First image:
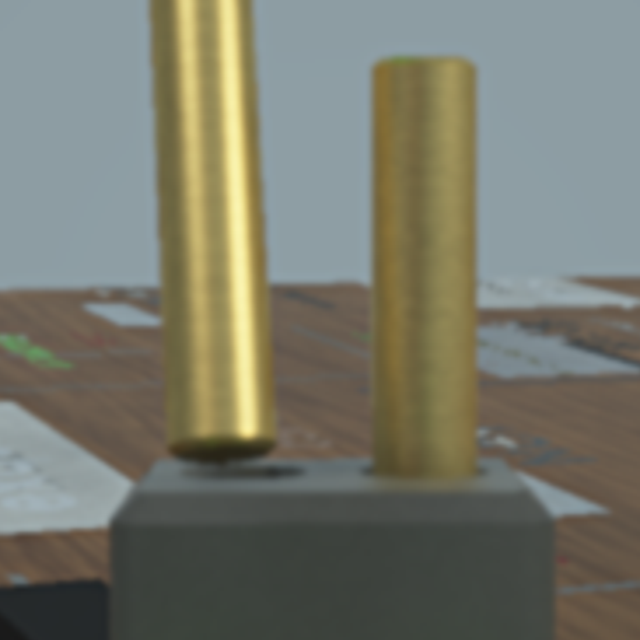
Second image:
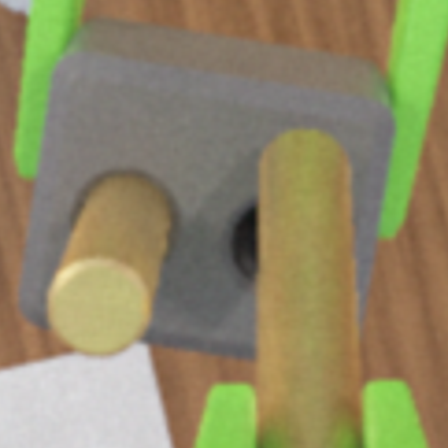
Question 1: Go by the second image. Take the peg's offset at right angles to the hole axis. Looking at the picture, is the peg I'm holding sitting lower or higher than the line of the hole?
higher
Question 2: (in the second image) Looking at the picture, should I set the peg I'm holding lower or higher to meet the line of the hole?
lower
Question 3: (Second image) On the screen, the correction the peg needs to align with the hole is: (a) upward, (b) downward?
(b) downward
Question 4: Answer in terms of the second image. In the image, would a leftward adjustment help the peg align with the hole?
Yes
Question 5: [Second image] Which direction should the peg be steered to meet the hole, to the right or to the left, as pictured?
It should be steered to the left.
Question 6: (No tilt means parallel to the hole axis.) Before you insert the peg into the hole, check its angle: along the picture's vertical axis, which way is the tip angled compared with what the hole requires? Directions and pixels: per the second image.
Up
